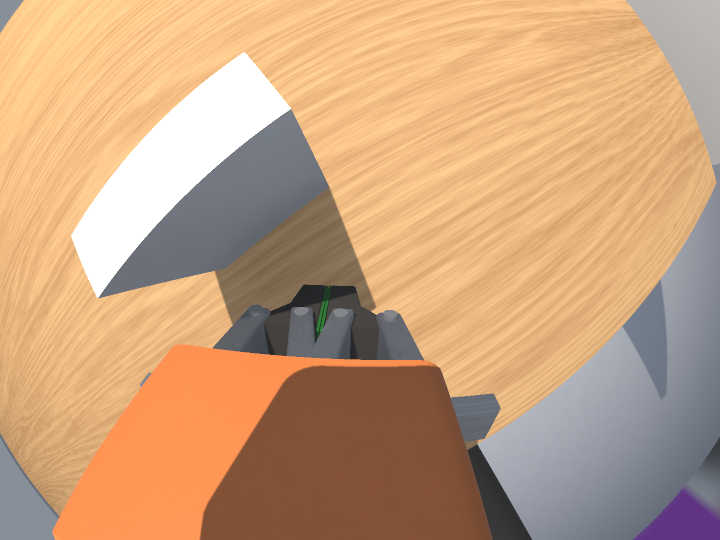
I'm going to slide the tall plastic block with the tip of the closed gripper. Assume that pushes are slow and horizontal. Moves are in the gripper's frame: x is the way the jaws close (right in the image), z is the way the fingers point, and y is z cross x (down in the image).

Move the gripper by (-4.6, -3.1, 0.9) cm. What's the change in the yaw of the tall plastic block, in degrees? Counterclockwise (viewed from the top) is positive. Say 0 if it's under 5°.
-40
